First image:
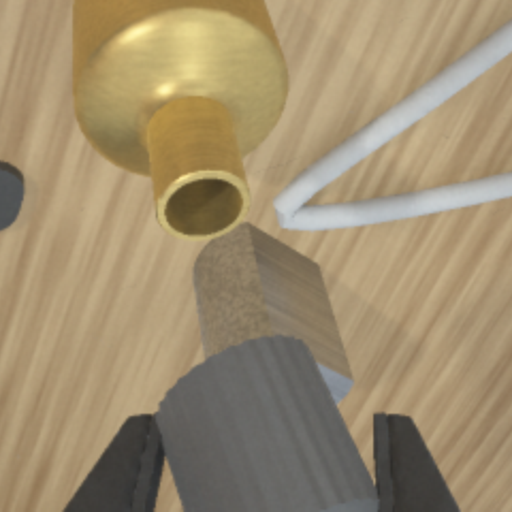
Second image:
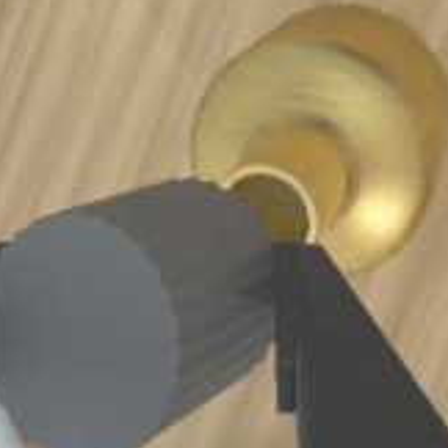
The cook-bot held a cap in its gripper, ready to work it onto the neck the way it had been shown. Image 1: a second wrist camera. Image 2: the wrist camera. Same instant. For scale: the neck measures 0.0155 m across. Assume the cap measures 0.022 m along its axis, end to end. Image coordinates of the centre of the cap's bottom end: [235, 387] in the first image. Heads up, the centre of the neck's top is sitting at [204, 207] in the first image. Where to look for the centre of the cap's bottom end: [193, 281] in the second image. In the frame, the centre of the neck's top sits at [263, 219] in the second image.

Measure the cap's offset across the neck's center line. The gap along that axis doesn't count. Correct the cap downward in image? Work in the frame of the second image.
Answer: Yes
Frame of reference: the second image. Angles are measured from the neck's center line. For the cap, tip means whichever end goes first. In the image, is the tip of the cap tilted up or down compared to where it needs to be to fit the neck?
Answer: down
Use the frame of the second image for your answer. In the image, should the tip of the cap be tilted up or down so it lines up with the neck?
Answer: up
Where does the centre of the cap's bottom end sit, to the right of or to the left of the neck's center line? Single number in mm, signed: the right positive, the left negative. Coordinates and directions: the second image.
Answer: -0.1
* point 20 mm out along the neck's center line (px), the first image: [221, 307]
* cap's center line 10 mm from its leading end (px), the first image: [263, 457]
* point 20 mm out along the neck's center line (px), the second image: [221, 276]
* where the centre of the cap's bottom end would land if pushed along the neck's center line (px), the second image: [263, 193]
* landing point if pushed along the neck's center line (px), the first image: [206, 223]
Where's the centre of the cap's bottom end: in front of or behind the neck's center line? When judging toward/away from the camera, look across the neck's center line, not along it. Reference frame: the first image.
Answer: behind
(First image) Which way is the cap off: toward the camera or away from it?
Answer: Away from the camera, 3.6 mm.
